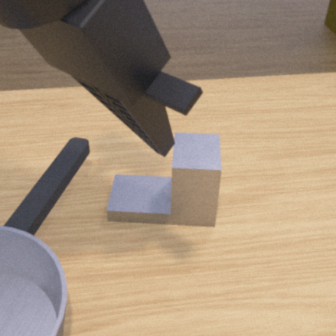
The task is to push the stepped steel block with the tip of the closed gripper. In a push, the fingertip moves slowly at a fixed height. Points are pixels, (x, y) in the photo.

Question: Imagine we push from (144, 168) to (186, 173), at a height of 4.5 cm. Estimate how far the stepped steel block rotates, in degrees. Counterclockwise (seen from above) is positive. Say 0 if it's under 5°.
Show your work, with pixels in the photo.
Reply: In the photo, it goes mostly right.
The center of mass is at (182, 184). Projected to the push's height, it's at (182, 172).
The push's line passes through the center of mass.
Pushing right, through the center of mass, slides it with almost no turn.
Answer: 0
